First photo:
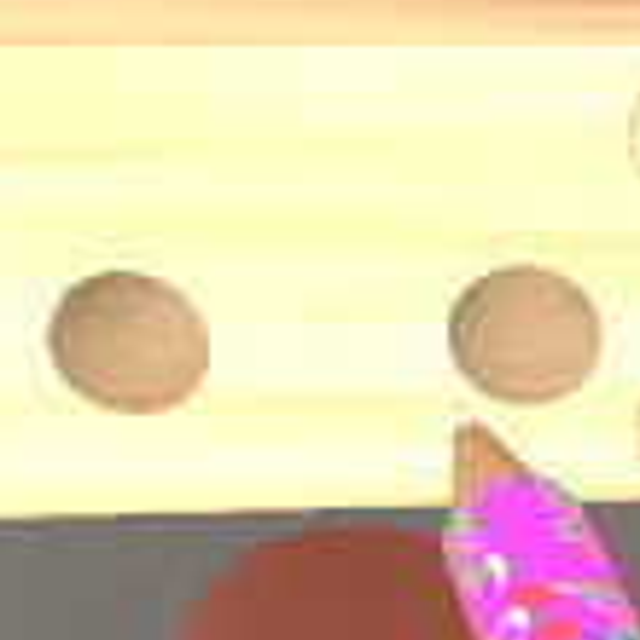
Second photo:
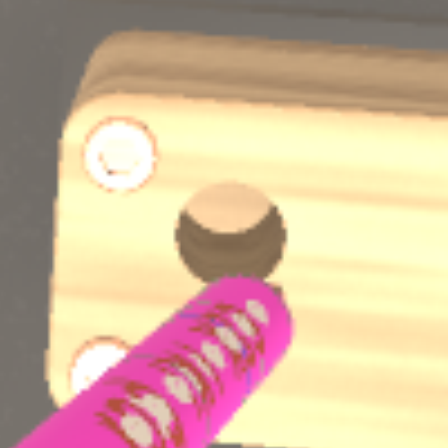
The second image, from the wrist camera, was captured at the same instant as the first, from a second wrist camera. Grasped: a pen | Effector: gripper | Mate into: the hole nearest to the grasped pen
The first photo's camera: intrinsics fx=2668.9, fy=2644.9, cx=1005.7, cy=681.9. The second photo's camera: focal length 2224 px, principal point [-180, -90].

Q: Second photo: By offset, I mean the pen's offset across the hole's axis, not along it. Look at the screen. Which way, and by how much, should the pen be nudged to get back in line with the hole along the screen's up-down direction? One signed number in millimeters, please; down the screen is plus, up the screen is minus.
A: -1.6 mm
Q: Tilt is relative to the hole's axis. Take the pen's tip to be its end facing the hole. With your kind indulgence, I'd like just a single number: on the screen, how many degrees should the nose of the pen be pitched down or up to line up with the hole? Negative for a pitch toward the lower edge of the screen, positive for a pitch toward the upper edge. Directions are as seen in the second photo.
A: +2°
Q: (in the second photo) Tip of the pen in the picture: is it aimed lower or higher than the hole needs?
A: lower
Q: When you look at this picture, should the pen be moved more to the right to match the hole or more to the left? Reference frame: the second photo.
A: left
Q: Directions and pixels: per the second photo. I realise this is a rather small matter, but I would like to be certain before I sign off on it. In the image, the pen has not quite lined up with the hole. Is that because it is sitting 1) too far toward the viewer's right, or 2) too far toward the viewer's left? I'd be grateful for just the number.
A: 1
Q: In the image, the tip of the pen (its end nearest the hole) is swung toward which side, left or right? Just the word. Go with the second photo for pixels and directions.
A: right
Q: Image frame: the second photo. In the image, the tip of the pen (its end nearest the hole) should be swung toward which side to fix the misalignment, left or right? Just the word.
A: left
